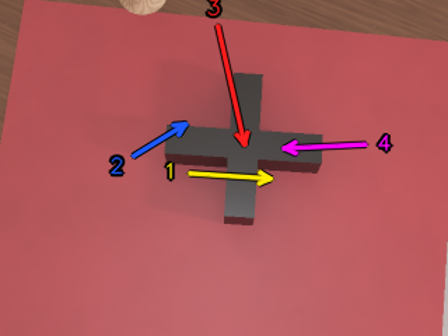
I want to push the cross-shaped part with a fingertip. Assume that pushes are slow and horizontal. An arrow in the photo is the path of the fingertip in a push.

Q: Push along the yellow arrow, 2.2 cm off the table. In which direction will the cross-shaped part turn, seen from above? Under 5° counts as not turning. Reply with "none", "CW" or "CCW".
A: CCW
